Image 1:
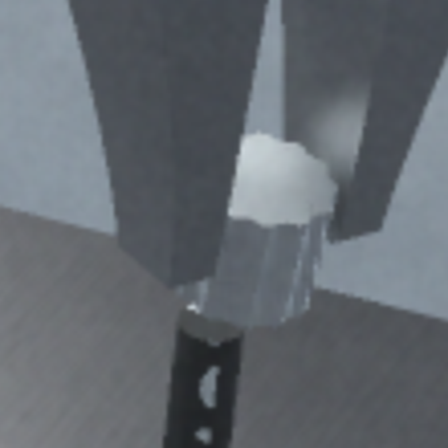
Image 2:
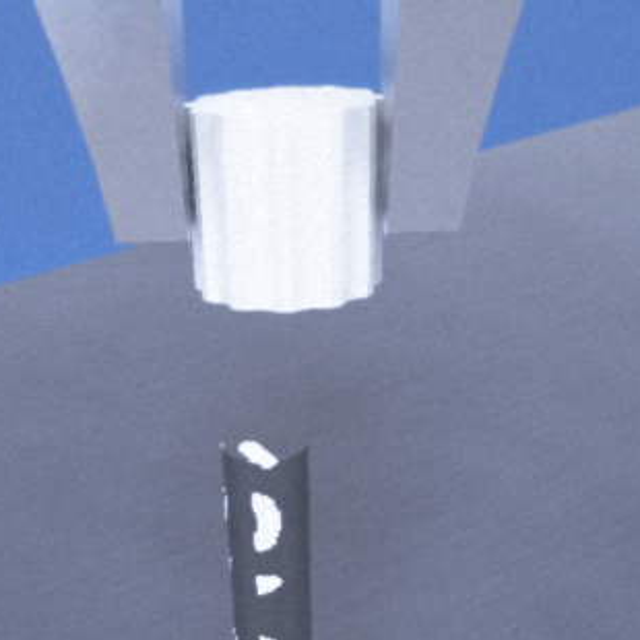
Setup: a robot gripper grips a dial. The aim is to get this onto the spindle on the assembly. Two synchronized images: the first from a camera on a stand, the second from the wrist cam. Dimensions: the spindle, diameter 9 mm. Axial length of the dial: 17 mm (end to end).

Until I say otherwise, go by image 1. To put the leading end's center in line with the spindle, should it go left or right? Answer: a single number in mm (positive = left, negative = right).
3.0
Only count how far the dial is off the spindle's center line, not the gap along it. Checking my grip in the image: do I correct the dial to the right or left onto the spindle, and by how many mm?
Left, 3.0 mm
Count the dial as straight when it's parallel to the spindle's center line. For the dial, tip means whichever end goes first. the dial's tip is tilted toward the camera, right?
no
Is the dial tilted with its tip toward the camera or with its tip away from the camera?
It's tilted 6° with its tip away from the camera.
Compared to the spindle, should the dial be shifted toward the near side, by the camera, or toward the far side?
Toward the far side, 8.6 mm.
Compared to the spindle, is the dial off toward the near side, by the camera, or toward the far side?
Toward the near side, 8.6 mm.
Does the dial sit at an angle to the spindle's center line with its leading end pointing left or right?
Left
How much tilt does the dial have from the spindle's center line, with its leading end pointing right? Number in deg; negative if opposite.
-5
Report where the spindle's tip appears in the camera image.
[211, 321]
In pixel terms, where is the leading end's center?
[240, 280]
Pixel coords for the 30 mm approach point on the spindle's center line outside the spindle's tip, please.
[235, 127]
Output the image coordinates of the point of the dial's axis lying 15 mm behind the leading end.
[261, 189]
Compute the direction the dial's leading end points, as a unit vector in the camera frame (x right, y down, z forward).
[-0.12, 0.79, 0.60]
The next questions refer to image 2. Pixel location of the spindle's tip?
[264, 439]
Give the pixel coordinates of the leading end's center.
[288, 283]
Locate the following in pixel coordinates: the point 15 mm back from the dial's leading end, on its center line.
[283, 121]
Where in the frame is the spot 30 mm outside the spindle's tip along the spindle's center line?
[251, 128]
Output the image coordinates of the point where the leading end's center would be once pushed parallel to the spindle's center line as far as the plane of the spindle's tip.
[291, 396]
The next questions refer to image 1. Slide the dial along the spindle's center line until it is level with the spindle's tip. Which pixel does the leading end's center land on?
[230, 361]
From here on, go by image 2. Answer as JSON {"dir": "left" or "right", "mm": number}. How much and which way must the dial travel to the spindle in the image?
{"dir": "left", "mm": 2.9}
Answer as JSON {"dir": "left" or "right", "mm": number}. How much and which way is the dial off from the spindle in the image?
{"dir": "right", "mm": 2.9}
